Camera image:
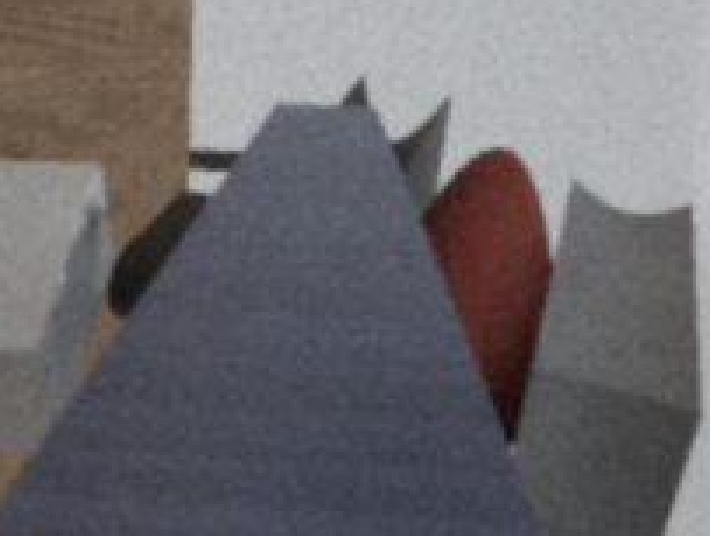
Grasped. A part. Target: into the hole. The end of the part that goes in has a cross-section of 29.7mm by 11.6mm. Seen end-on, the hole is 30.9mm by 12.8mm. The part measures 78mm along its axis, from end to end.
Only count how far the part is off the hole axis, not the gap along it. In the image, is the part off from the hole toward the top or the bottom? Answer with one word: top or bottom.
top

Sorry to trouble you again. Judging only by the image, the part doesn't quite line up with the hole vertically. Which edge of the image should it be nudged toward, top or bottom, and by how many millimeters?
Bottom, 7.6 mm

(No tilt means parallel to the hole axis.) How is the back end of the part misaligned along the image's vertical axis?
Tilted down

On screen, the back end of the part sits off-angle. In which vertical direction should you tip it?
Up

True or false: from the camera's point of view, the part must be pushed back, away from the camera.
False

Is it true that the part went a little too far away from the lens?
Yes

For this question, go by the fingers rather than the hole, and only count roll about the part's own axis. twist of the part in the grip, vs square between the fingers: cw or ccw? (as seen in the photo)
cw

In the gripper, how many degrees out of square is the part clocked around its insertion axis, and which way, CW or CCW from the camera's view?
10° CW

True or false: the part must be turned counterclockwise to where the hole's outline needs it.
True

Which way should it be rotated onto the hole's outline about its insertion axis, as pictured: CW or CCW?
CCW

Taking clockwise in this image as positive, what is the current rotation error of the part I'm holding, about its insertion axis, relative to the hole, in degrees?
+10°

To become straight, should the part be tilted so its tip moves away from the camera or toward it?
It should be tilted so its tip moves toward the camera.
